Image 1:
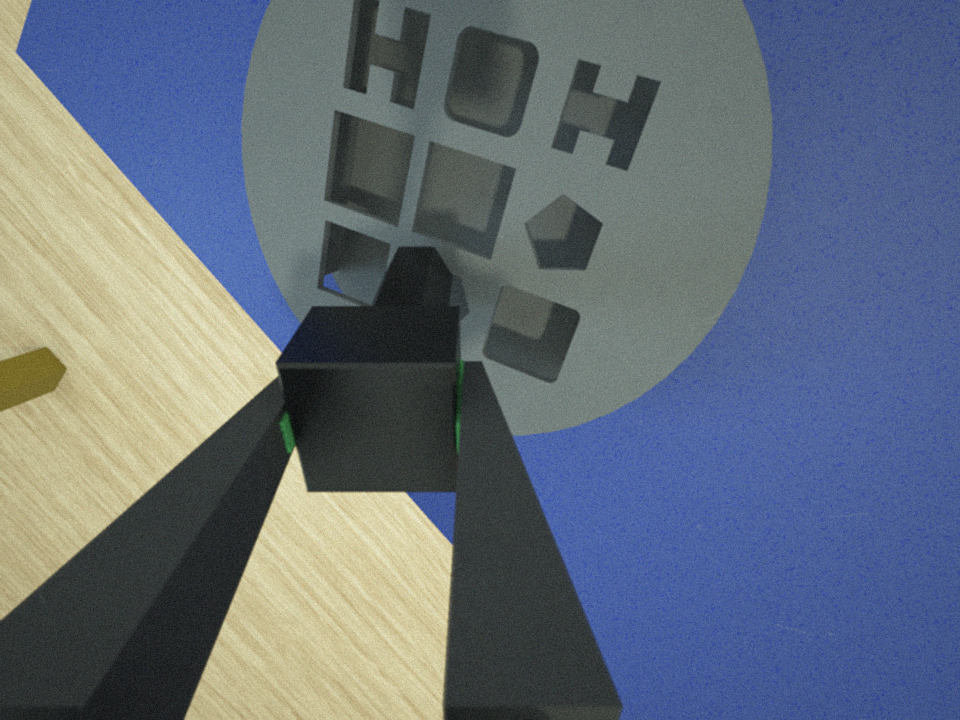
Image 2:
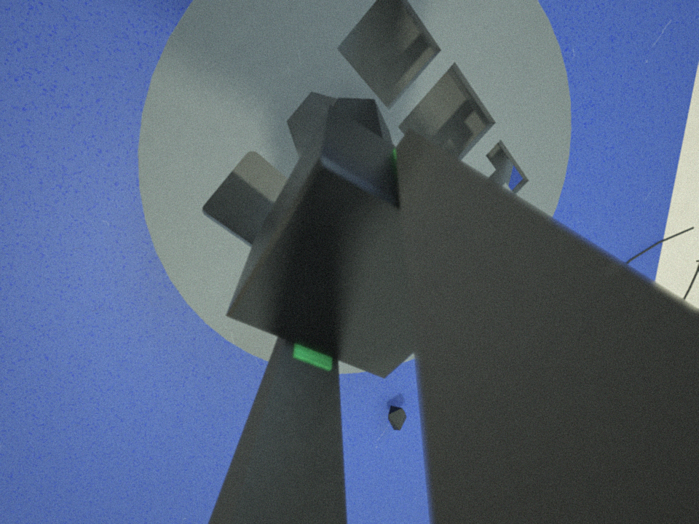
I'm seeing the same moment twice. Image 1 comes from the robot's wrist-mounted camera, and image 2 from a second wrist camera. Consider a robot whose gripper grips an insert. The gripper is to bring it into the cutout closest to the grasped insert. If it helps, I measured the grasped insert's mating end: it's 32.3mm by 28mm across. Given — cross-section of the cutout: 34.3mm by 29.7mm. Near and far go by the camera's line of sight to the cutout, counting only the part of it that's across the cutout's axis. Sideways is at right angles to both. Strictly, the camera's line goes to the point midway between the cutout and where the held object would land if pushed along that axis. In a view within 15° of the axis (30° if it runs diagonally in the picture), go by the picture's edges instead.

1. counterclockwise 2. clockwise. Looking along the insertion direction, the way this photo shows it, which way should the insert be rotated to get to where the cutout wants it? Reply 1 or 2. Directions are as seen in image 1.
2
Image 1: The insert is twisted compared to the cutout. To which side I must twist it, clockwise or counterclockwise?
Clockwise
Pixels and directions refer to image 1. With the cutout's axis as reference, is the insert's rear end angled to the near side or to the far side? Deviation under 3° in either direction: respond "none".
near side
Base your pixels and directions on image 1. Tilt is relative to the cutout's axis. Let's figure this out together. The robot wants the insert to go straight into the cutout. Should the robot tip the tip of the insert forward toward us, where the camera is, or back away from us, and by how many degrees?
Forward toward us, 11 degrees.
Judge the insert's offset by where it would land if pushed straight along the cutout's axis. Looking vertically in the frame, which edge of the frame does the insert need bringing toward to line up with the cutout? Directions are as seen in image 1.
The bottom edge
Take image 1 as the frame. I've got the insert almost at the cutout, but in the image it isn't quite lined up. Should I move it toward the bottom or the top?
bottom
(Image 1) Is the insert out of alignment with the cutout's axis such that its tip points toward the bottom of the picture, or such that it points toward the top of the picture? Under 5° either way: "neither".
up
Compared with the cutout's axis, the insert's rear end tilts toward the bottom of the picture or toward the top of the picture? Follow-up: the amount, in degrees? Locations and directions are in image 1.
down, 17°
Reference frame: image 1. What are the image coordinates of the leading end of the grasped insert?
(418, 275)
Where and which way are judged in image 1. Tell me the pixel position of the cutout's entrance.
(437, 299)
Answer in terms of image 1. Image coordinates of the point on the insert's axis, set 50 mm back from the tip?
(404, 325)
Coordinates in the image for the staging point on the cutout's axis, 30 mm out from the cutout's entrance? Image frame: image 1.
(409, 318)
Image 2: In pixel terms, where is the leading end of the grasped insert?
(355, 130)
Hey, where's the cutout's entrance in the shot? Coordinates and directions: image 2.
(322, 130)
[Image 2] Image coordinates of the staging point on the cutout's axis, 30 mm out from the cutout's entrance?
(339, 137)
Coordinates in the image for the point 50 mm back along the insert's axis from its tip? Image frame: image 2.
(356, 173)
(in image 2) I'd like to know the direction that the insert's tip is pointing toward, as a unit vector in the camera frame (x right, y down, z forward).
[0.00, -0.60, 0.80]
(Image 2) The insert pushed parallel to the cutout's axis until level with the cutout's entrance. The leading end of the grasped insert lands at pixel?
(351, 129)
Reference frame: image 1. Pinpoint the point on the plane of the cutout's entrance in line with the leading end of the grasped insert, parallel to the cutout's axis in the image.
(423, 273)
